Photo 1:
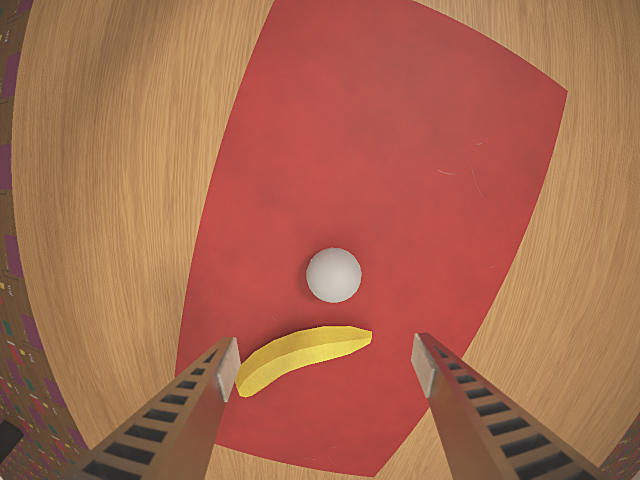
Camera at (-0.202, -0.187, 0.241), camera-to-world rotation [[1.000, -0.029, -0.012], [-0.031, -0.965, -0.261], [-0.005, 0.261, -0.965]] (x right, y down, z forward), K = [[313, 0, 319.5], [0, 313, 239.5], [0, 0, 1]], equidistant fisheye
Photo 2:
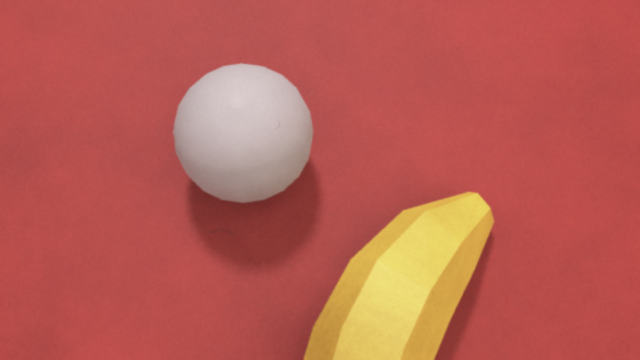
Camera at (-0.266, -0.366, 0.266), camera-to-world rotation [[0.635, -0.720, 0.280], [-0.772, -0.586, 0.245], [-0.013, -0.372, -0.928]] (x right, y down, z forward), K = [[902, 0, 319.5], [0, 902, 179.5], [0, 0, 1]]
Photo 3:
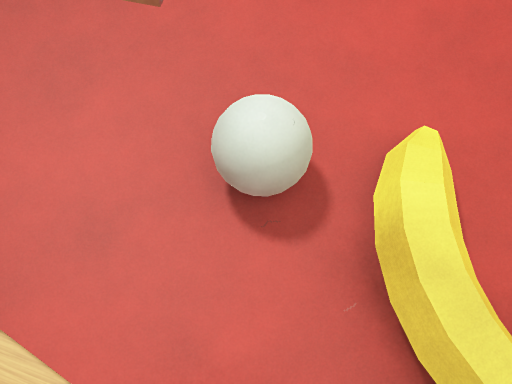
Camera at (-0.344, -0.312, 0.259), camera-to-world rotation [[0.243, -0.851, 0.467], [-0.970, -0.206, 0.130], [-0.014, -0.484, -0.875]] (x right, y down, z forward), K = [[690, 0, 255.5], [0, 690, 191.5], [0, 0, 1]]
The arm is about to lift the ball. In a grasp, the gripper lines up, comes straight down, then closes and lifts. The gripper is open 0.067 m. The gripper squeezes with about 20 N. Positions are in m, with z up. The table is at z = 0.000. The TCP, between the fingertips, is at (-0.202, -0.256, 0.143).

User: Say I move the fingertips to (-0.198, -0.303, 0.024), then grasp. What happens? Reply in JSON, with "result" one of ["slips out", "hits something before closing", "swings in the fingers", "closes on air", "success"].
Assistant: {"result": "closes on air"}

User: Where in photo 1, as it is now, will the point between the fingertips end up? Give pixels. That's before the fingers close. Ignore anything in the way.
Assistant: (331, 311)

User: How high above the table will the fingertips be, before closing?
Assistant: 0.024 m

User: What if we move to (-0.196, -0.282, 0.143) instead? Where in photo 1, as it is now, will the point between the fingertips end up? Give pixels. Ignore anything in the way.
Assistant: (342, 399)

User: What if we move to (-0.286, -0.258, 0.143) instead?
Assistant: (132, 345)
